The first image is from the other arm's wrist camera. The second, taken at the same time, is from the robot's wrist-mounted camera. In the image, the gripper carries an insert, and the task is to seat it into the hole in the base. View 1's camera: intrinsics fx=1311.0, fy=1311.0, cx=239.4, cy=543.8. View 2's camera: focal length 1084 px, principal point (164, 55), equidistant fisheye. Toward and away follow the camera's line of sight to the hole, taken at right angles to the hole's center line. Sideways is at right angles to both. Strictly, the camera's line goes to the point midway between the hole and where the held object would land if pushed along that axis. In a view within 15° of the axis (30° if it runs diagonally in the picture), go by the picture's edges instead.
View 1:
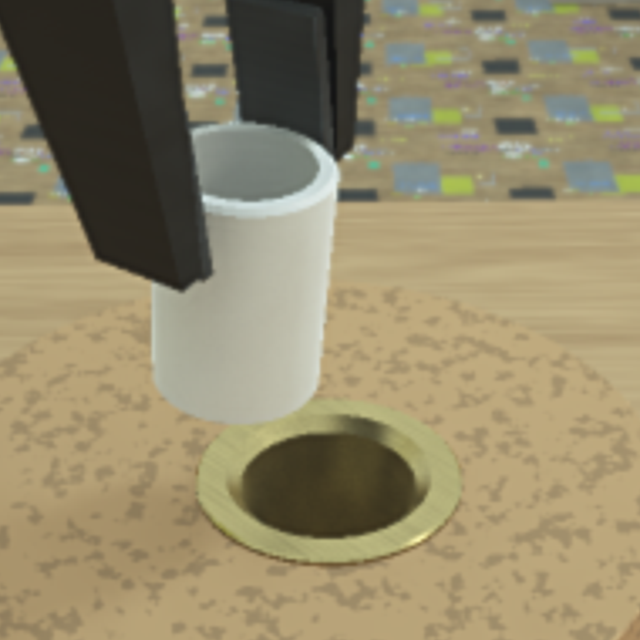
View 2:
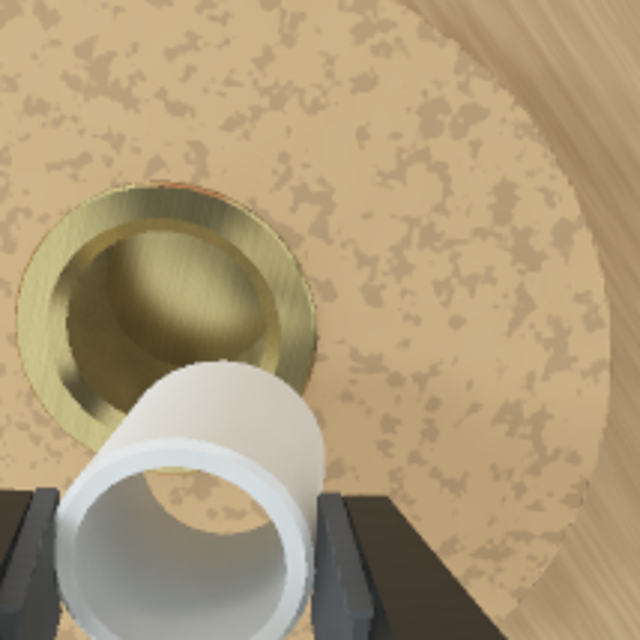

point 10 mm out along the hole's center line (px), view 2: (146, 359)

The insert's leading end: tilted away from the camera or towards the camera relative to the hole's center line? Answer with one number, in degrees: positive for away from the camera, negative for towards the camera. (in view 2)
5

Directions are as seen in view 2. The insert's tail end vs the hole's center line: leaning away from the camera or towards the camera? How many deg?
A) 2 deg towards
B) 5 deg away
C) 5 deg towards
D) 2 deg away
C
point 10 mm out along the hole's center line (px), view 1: (328, 414)
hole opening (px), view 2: (161, 334)
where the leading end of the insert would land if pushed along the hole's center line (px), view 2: (241, 399)
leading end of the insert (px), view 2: (222, 459)
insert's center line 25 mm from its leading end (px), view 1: (243, 200)
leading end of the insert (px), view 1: (235, 372)
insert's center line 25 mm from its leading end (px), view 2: (187, 545)

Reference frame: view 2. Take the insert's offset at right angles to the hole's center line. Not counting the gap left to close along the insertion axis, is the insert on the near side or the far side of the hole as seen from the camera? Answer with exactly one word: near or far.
far

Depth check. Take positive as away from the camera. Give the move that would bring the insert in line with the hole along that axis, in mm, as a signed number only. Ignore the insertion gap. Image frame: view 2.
-3.6

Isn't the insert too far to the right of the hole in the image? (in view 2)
Yes

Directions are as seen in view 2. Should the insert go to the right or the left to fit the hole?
It should go to the left.
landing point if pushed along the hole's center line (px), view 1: (241, 487)
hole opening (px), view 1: (328, 472)
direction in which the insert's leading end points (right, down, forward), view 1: [-0.04, 0.72, 0.69]
